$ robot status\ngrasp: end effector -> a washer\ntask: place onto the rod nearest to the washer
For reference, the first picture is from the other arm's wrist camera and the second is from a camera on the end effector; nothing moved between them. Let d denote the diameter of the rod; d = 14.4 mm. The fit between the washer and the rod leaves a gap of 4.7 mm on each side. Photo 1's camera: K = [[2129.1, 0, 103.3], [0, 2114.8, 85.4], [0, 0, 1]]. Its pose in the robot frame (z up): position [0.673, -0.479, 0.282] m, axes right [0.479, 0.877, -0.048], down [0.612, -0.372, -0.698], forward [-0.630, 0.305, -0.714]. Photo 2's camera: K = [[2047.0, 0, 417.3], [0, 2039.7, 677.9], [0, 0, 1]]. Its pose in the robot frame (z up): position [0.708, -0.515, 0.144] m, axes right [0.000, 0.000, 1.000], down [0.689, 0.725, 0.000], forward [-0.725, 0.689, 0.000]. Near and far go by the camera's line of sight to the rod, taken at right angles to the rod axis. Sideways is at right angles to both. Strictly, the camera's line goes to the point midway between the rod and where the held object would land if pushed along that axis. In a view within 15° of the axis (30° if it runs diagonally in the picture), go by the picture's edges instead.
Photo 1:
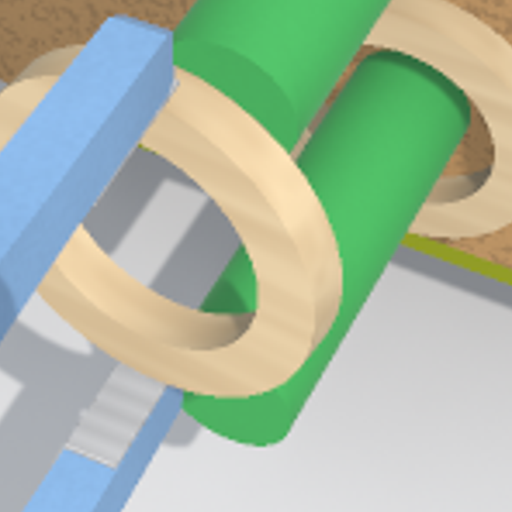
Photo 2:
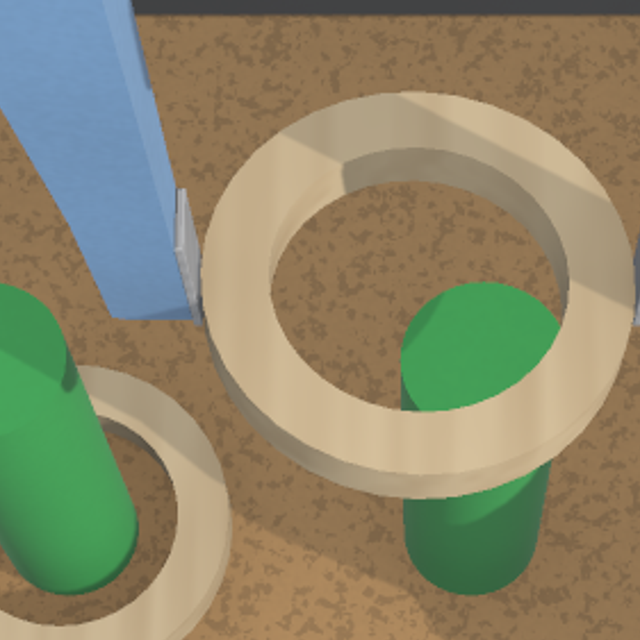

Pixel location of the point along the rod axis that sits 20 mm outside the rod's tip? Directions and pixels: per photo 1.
(110, 263)

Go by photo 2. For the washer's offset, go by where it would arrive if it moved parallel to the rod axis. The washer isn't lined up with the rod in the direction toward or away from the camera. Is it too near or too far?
Too far

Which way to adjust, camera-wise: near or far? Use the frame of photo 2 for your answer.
Near.

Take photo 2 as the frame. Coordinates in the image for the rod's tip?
(484, 359)

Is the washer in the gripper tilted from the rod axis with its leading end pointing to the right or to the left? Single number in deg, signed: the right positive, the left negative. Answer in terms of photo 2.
-3

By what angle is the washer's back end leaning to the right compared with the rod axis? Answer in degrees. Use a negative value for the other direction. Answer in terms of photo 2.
3

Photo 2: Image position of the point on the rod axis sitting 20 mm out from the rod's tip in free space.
(492, 255)

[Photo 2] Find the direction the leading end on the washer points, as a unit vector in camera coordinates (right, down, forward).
[-0.06, 0.33, 0.94]

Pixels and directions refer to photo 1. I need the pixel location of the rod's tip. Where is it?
(222, 104)

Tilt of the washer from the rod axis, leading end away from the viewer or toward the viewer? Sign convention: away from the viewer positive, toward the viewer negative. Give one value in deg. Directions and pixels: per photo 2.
-5

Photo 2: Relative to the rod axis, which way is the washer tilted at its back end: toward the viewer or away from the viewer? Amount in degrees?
5° away

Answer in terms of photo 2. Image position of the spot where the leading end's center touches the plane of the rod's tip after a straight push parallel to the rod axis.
(416, 347)

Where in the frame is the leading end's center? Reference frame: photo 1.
(168, 207)

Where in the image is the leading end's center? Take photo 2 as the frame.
(416, 307)

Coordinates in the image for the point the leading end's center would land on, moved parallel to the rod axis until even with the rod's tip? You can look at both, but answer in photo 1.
(211, 145)

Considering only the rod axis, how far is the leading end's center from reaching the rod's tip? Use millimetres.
8 mm

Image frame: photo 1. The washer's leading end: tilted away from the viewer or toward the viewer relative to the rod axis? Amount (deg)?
1° away
